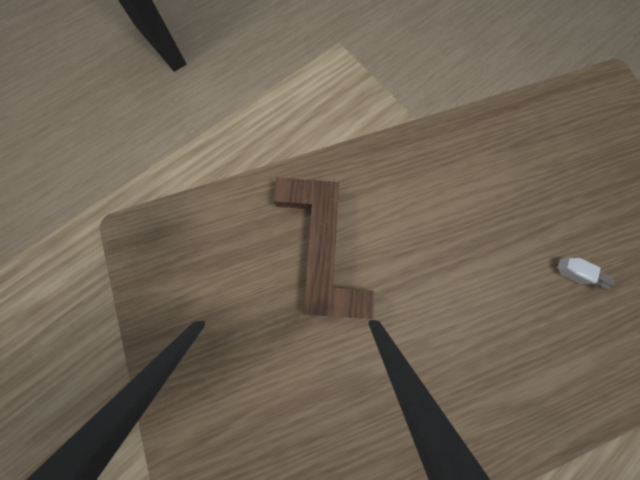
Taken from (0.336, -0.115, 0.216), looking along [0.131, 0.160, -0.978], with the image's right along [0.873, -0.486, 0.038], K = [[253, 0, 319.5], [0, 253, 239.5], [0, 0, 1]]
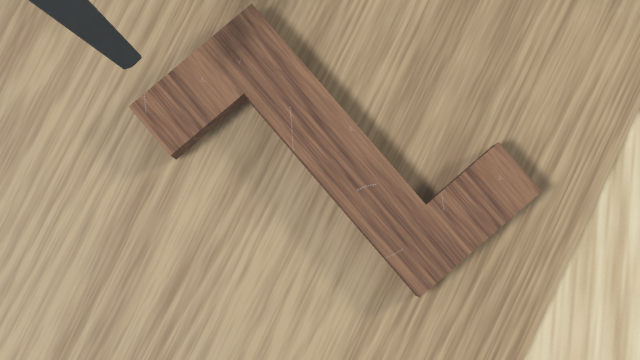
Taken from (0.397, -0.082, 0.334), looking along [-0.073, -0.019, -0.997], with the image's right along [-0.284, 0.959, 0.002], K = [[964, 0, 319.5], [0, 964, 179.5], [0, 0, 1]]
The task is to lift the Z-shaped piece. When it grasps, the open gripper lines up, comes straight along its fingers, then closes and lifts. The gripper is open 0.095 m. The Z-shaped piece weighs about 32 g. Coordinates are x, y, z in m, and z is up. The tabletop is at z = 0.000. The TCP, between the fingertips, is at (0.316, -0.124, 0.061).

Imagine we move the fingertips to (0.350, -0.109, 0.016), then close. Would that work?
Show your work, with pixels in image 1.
Open fingertips: (261, 276) and (382, 277)
Their height above the table: 0.016 m
Way in: clear.
Between the pads: nothing. They close 0.001 m short of it.
Answer: No.
